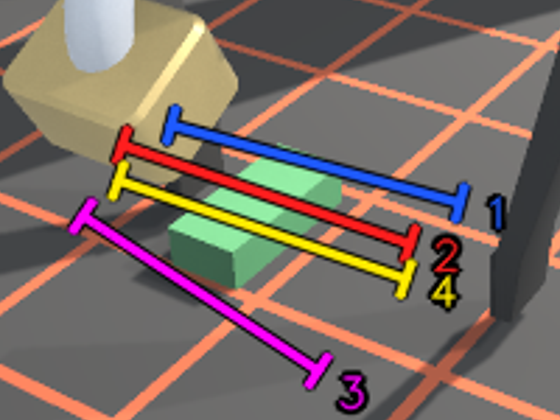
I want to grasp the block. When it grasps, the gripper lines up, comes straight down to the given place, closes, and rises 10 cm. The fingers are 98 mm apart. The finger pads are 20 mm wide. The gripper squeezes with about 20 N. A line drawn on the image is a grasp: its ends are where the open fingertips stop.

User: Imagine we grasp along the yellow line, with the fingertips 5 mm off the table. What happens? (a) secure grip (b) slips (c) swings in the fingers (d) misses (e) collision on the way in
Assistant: a
